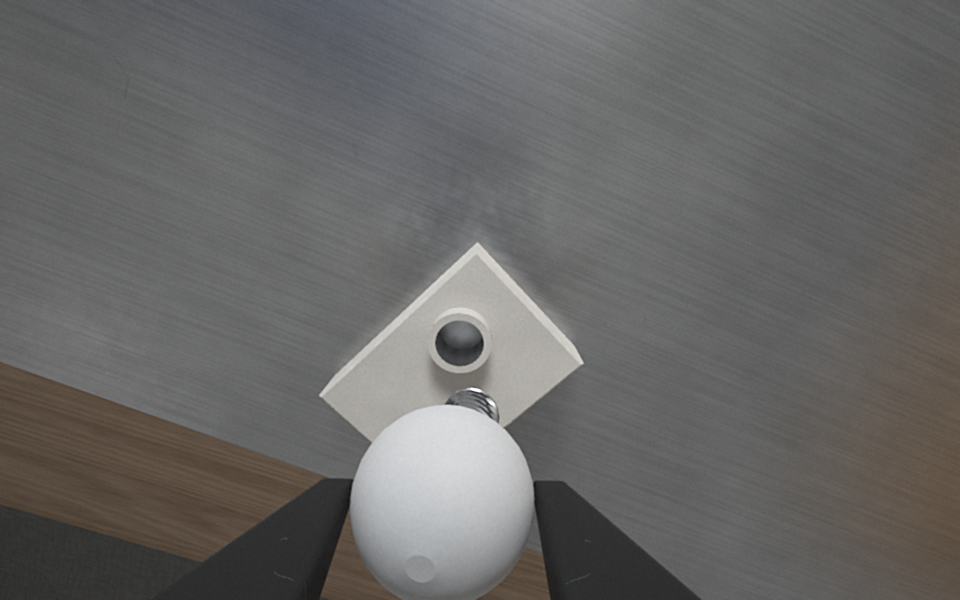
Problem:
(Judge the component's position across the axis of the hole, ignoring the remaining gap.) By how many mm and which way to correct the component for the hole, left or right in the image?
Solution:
6.3 mm left

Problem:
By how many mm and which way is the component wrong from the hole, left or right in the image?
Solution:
6.3 mm right

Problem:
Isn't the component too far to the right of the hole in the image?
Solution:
Yes

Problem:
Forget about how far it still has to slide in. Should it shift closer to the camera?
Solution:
Yes

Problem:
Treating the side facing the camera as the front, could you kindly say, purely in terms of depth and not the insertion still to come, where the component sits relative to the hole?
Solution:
Behind it

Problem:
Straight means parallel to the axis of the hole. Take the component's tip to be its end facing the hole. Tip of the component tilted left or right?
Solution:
Right

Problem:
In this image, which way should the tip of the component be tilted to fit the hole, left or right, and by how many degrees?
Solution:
Left, 7 degrees

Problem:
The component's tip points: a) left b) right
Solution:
b

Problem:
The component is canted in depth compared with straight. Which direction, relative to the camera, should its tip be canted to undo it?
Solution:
Toward the camera
